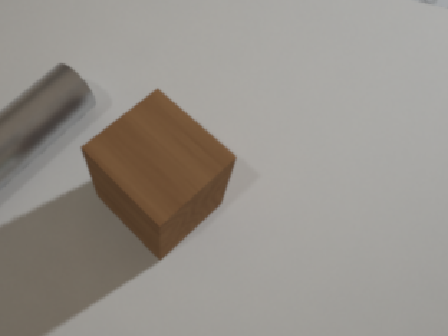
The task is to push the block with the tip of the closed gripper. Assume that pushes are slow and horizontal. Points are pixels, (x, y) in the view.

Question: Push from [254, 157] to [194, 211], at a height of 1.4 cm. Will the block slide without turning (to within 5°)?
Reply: No.
